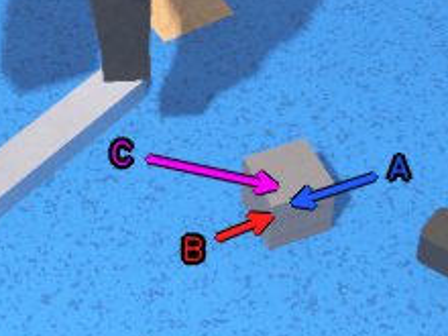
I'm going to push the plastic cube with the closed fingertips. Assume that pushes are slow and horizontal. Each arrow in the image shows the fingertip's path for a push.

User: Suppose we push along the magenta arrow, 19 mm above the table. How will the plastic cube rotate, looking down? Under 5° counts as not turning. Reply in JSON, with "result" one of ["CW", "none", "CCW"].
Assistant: {"result": "CW"}
